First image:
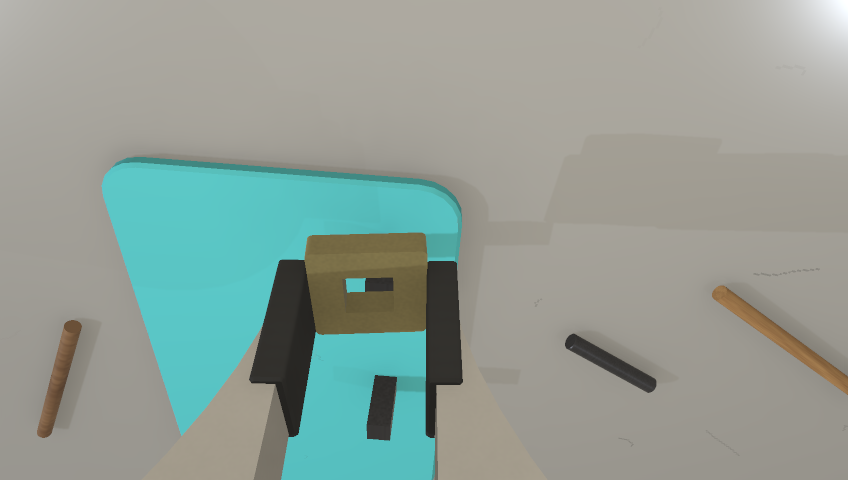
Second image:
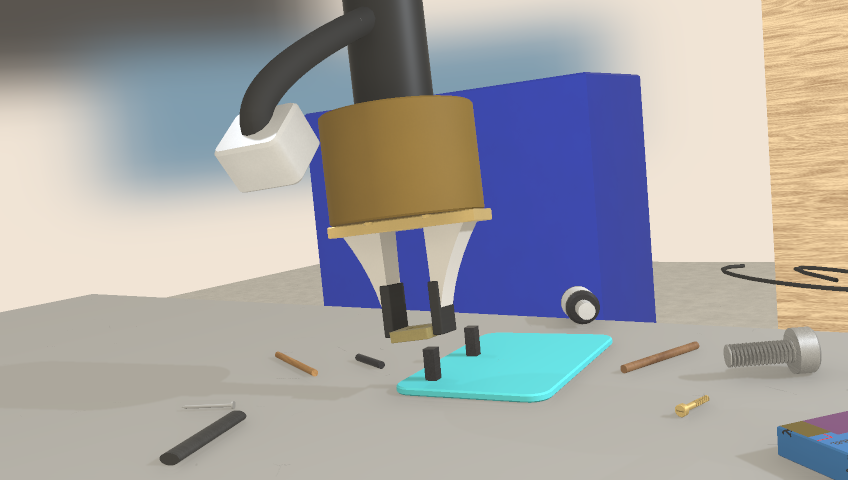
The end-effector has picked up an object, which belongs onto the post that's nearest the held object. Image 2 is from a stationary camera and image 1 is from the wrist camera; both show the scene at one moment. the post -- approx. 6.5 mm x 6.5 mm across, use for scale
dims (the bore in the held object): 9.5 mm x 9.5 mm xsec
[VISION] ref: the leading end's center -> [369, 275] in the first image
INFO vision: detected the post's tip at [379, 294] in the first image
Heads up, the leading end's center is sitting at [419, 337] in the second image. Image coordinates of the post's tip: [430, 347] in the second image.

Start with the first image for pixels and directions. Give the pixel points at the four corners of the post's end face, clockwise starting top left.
[364, 282], [394, 284], [393, 306], [365, 303]
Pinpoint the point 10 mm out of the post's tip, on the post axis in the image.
[373, 326]
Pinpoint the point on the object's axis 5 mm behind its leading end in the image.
[368, 293]
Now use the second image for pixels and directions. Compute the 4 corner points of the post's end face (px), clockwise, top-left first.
[422, 349], [428, 346], [438, 346], [433, 349]
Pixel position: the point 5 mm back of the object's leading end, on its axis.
[417, 328]
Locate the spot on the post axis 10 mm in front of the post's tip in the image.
[428, 329]
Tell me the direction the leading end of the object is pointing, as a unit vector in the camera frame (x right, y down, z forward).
[0.17, 0.99, -0.01]
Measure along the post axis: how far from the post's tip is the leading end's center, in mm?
8.7 mm
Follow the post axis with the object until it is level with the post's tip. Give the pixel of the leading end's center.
[420, 354]
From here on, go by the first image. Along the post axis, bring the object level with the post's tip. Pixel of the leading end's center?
[375, 247]
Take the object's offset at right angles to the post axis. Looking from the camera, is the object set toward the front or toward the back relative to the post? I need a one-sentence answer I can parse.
It is set toward the front.
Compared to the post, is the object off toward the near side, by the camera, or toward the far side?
Toward the near side, 13.0 mm.
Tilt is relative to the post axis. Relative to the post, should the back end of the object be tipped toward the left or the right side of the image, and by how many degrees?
Toward the left side, 7 degrees
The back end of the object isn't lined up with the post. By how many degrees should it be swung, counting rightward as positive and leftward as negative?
-7°
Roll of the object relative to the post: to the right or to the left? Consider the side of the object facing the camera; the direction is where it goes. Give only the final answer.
left
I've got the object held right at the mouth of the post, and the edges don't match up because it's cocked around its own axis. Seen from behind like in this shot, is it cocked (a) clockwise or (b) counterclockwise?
b
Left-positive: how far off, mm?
2.9 mm
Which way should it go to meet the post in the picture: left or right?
Right
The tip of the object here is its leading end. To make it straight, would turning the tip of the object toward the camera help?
No
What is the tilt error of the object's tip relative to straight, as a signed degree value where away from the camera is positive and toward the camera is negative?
-2°
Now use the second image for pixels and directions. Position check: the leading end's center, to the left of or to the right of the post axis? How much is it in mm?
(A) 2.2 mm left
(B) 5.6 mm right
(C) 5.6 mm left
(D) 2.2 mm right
C
